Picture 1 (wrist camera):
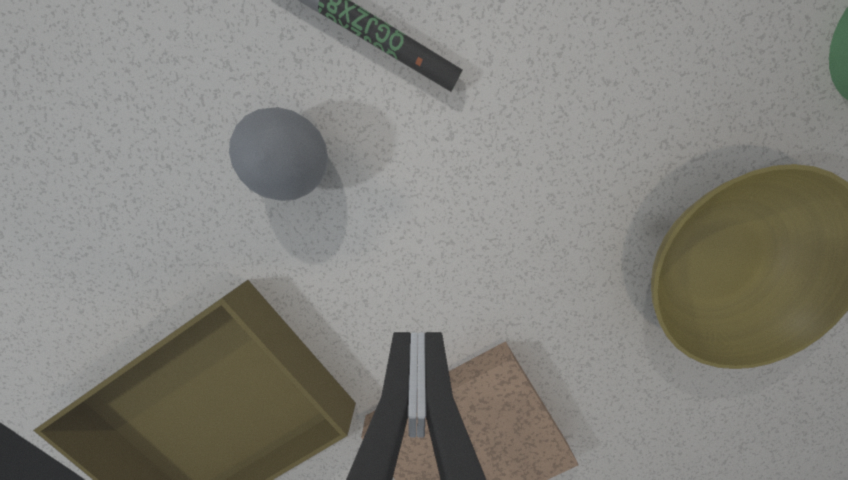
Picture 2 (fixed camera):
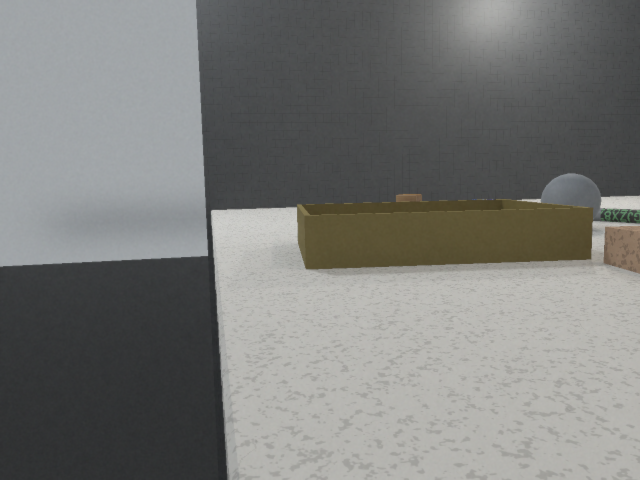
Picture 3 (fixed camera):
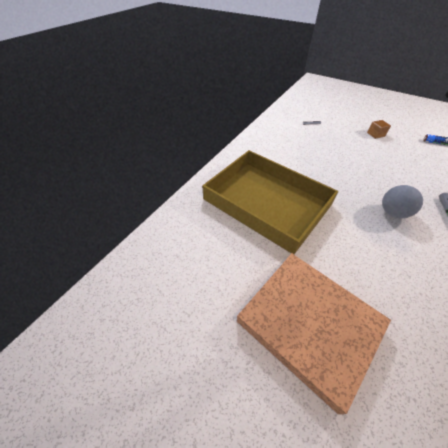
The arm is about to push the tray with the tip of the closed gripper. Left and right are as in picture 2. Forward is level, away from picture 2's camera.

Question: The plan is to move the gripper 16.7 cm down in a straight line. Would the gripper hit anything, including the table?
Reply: Yes.
